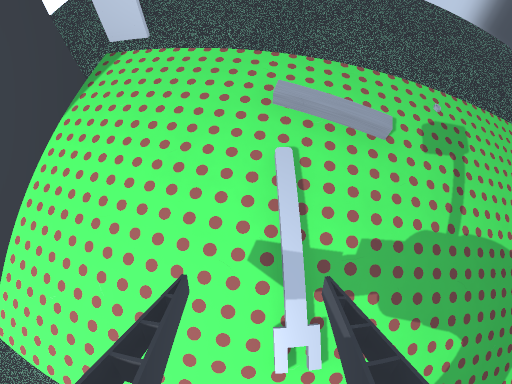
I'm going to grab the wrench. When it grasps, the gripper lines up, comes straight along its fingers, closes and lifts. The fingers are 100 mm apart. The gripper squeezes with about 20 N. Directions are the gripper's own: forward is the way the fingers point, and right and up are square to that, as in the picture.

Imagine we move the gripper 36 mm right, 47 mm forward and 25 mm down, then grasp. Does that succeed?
Yes
